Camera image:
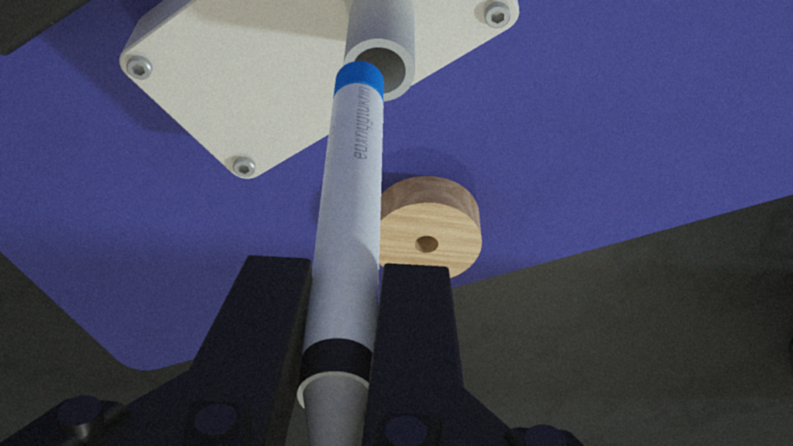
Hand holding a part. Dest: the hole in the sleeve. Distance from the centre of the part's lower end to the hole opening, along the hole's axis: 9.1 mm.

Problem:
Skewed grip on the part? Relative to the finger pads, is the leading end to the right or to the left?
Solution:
left
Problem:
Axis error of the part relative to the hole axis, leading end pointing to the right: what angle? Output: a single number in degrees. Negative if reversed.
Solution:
-1
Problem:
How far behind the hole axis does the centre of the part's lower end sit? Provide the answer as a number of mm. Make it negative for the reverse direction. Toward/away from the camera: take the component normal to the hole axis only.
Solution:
-2.9
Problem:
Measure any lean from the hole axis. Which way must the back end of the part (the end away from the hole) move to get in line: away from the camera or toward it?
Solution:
Away from the camera
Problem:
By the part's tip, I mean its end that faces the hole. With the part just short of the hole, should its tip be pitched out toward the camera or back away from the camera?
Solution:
Out toward the camera
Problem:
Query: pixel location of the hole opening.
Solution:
[378, 71]
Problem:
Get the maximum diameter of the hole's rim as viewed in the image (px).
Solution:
54 px
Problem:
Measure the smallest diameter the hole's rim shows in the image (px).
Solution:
46 px
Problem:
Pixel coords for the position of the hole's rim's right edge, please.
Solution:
[405, 73]
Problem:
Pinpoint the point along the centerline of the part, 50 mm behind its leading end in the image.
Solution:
[348, 231]
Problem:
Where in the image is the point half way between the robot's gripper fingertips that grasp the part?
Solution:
[347, 293]
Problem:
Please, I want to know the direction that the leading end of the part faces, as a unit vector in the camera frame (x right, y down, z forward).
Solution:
[0.00, -0.64, 0.76]
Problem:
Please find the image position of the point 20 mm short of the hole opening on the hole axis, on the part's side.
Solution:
[376, 122]
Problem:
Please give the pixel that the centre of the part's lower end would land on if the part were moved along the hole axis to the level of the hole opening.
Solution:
[361, 58]
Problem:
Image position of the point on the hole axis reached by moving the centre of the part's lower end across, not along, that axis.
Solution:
[377, 93]
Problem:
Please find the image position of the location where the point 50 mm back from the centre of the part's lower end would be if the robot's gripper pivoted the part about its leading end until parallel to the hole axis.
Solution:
[345, 241]
